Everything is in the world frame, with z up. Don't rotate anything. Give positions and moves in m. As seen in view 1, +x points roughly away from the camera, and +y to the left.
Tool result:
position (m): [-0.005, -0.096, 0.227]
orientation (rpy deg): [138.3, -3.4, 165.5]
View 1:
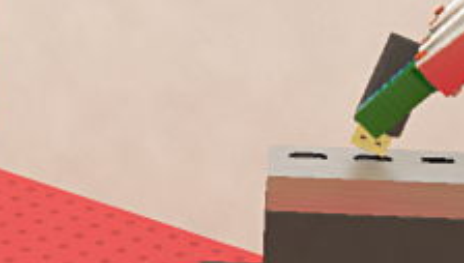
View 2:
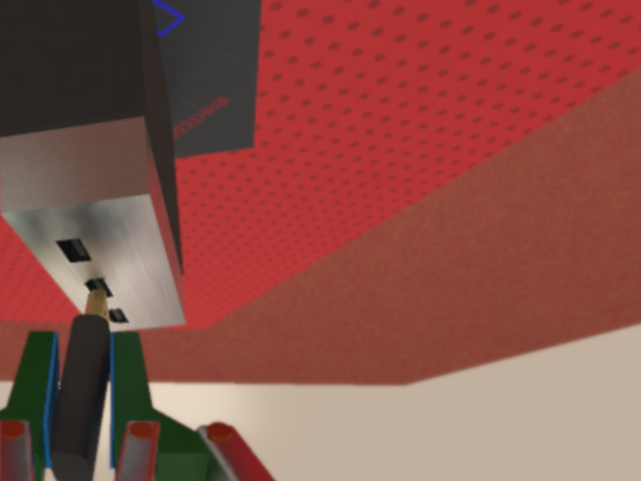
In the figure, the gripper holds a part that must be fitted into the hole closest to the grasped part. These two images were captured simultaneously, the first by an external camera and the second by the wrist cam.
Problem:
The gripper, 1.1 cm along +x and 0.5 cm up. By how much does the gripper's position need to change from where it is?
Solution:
[0.011, 0.000, 0.005]
